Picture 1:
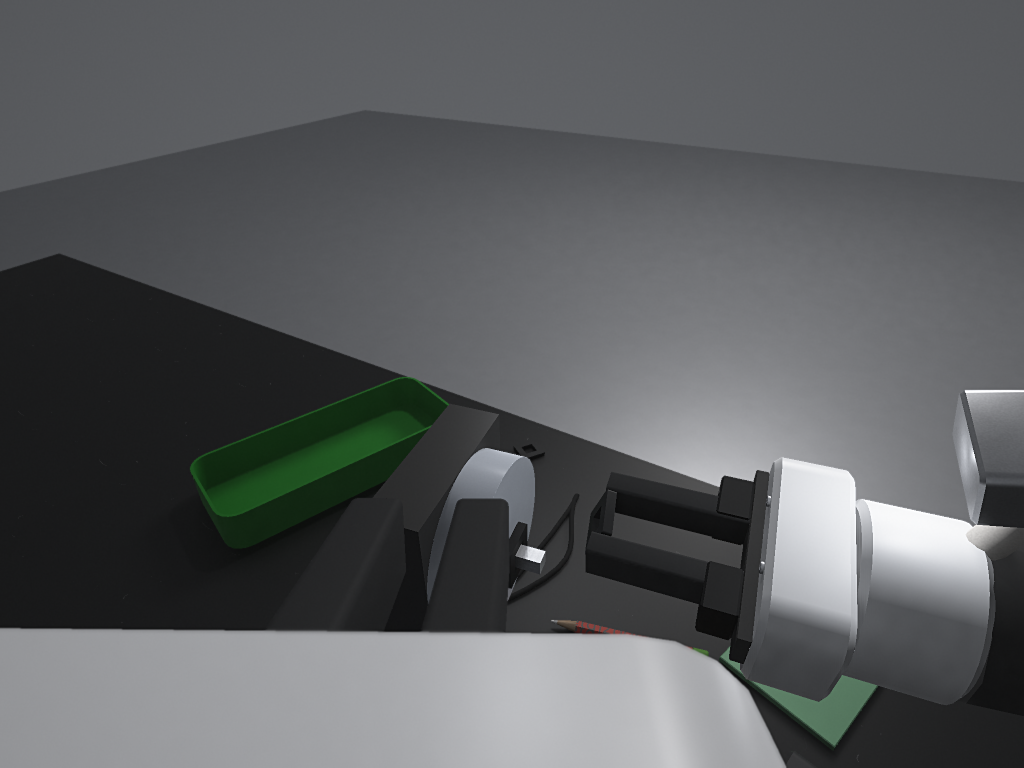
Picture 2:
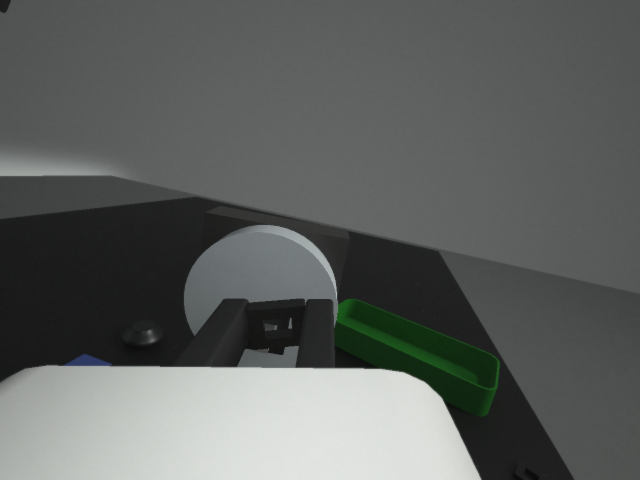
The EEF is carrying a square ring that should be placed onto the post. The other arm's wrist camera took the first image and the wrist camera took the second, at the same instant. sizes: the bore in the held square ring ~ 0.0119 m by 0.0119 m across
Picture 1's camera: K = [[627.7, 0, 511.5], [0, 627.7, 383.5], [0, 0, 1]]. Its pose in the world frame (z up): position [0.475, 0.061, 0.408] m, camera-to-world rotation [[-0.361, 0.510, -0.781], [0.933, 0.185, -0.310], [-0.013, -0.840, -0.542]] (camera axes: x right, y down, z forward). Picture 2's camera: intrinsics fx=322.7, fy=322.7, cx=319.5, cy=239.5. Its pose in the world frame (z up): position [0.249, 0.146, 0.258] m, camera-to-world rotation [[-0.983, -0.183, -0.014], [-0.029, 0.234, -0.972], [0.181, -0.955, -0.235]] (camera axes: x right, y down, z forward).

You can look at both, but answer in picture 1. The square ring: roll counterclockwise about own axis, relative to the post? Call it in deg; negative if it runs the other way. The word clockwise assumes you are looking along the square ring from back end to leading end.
+10.9

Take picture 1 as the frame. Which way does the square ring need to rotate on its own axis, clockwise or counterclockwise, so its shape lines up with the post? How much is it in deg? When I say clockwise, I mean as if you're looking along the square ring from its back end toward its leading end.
10.9° clockwise

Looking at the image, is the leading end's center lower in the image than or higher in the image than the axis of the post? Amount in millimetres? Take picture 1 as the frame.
25.9 mm higher

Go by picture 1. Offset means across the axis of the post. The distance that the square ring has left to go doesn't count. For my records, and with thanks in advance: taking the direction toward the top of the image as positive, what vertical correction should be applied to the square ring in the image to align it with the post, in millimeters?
-25.9 mm

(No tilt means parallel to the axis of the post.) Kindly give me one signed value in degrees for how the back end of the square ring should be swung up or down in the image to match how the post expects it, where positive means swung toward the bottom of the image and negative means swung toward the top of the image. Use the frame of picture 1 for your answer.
-2.6°

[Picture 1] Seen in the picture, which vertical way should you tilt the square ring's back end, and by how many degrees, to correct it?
Up, 2.6°

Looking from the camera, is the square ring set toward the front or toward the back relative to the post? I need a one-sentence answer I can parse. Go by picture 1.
It is set toward the front.

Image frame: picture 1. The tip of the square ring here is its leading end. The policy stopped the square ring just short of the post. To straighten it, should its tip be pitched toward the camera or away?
Its tip should be pitched away from the camera.

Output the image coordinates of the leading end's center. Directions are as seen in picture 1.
[595, 521]

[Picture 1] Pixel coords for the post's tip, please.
[542, 562]

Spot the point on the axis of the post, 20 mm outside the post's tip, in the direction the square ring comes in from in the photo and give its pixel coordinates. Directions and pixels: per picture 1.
[580, 573]

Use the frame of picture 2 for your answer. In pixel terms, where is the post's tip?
[260, 345]

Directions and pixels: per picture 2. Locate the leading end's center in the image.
[277, 320]

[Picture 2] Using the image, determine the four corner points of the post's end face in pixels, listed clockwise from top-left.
[254, 337], [269, 339], [267, 353], [252, 350]

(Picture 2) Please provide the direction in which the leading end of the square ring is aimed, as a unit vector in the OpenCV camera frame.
[-0.12, -0.54, 0.83]

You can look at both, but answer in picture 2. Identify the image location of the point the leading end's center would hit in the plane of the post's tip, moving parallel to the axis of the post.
[285, 298]

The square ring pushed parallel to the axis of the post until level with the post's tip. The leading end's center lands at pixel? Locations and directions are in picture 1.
[549, 509]
